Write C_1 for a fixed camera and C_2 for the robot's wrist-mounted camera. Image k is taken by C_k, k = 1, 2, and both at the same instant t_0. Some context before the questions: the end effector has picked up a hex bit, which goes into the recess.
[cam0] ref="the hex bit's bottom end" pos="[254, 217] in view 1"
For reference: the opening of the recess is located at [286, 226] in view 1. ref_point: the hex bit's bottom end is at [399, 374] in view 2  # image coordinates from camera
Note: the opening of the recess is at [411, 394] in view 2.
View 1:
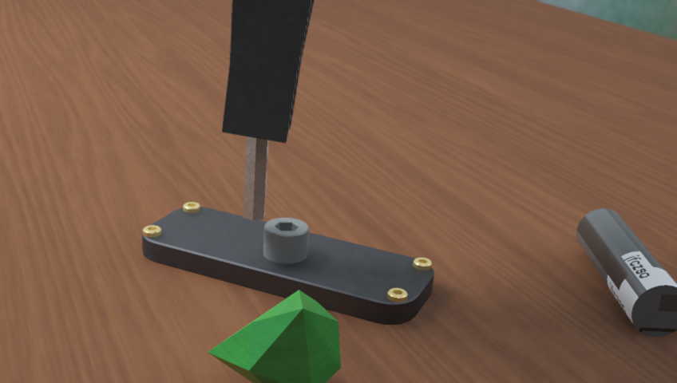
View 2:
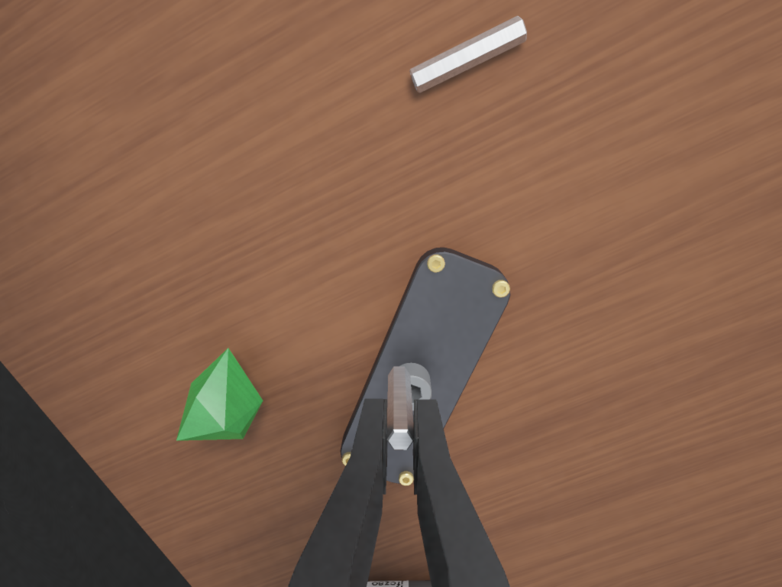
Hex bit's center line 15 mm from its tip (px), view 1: [255, 175]
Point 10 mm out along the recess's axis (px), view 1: [288, 199]
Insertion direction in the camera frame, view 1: [-0.07, 0.93, 0.36]
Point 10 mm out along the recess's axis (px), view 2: [411, 408]
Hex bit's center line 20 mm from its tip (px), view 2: [399, 405]
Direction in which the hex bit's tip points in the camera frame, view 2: [0.01, -0.34, 0.94]
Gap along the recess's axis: 4.5 mm
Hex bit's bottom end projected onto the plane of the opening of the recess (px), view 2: [399, 368]
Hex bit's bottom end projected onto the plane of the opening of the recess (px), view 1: [253, 229]

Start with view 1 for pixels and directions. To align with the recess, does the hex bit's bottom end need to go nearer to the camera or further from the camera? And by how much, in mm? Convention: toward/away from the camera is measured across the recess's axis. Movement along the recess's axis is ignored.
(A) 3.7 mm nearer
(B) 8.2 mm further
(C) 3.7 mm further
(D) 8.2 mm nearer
C

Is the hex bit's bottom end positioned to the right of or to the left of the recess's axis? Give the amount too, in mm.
11.4 mm left

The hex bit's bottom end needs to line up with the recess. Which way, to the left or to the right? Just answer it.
Right

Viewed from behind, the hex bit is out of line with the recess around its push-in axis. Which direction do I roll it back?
Clockwise

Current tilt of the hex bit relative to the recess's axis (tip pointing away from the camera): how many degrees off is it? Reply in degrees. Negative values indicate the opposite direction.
-1
